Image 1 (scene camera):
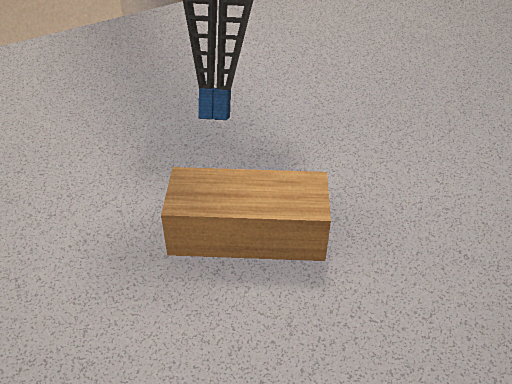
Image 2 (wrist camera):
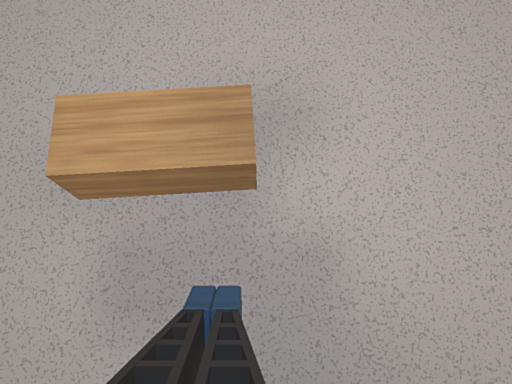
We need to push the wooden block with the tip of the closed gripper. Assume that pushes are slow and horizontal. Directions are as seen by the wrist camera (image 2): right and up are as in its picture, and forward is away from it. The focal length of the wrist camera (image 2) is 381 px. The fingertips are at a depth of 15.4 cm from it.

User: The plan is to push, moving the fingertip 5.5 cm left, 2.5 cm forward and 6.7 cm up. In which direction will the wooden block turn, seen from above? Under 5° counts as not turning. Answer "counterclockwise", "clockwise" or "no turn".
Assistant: clockwise
